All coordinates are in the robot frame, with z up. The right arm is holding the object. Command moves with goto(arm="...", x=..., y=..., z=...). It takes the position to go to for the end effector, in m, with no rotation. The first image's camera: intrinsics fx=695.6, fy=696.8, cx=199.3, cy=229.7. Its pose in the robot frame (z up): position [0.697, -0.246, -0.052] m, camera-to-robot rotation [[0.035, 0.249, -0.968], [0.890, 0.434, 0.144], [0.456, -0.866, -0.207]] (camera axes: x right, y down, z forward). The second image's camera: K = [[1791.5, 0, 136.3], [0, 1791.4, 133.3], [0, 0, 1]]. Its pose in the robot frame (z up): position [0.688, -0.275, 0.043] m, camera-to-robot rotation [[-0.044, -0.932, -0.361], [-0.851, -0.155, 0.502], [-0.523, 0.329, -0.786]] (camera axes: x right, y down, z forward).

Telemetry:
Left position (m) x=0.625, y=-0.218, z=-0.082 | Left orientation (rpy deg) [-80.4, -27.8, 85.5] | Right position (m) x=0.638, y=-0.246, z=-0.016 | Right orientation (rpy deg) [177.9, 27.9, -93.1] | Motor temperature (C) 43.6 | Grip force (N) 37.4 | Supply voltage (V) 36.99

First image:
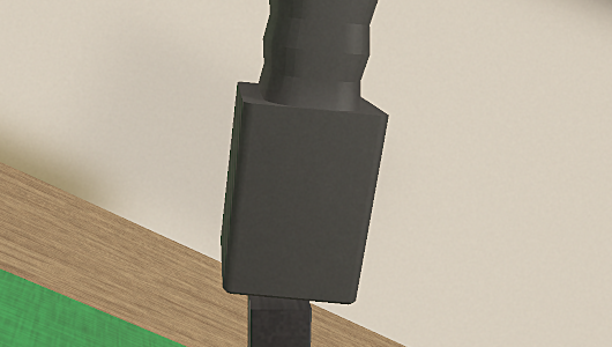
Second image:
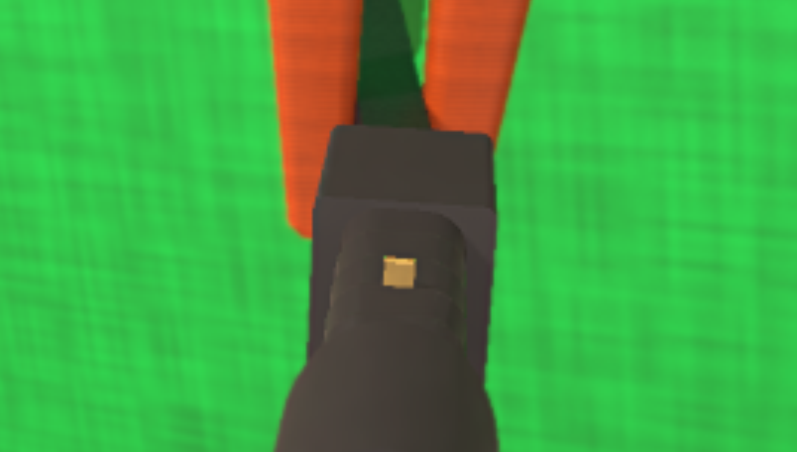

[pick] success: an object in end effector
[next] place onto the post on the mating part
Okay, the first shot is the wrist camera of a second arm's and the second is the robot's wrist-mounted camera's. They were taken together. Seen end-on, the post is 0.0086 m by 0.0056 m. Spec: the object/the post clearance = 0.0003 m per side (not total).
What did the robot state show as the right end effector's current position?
x=0.638, y=-0.246, z=-0.016
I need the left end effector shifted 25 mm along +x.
goto(arm="left", x=0.650, y=-0.218, z=-0.082)
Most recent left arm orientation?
[-80.4, -27.8, 85.5]
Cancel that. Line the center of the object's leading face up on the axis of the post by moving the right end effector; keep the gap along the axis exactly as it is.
goto(arm="right", x=0.636, y=-0.246, z=-0.016)
